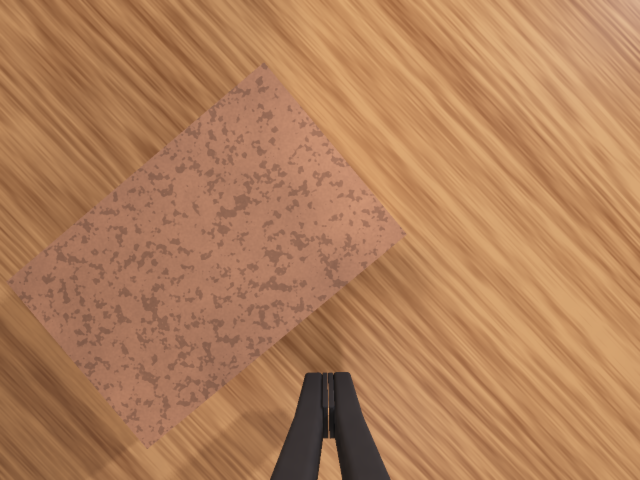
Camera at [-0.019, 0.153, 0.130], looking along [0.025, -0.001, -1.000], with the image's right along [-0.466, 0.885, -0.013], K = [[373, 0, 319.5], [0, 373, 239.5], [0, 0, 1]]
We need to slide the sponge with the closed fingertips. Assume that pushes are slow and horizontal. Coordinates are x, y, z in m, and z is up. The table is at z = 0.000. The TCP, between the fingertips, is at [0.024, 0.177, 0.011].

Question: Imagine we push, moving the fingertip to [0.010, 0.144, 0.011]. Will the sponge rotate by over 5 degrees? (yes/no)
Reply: no
